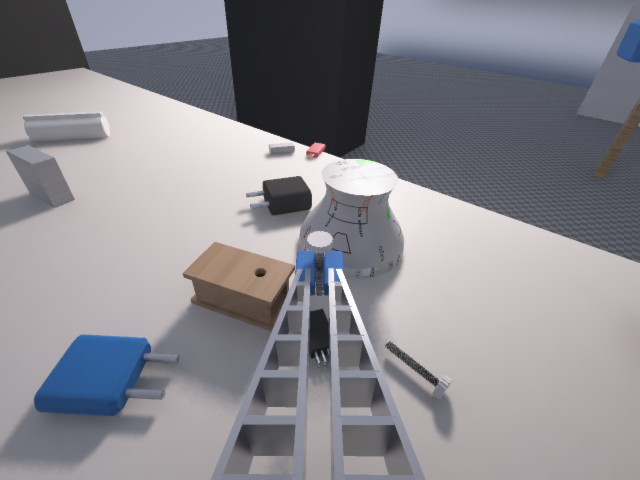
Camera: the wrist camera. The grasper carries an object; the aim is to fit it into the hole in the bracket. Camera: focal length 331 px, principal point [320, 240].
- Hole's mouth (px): [260, 272]
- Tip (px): [319, 292]
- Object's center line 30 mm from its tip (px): [319, 250]
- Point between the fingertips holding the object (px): [319, 256]
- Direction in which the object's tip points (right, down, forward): [0.00, 0.77, 0.63]
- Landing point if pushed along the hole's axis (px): [318, 305]
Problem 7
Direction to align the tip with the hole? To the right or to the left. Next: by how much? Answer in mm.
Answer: Left, 33 mm
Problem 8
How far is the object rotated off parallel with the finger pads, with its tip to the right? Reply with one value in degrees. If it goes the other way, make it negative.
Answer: 0
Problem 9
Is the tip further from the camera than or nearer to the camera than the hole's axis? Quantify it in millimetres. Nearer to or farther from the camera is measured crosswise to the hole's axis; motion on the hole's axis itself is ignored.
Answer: Nearer, 27 mm
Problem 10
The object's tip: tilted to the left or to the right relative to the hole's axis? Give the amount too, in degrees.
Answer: Right, 2 degrees
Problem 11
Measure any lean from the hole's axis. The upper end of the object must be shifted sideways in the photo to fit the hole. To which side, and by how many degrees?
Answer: Right, 2°
